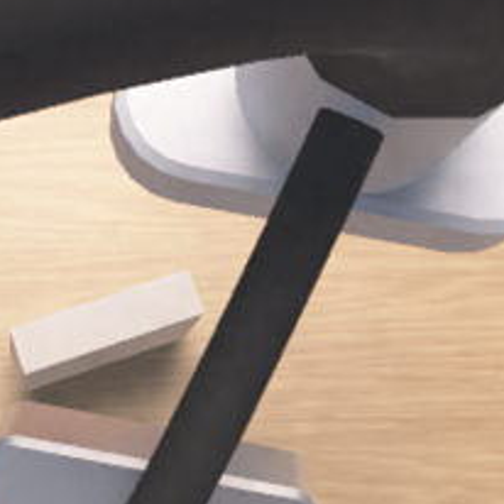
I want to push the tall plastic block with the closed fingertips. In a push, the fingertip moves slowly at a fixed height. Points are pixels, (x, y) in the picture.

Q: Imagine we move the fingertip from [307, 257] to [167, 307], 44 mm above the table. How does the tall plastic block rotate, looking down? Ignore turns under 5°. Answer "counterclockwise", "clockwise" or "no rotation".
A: no rotation
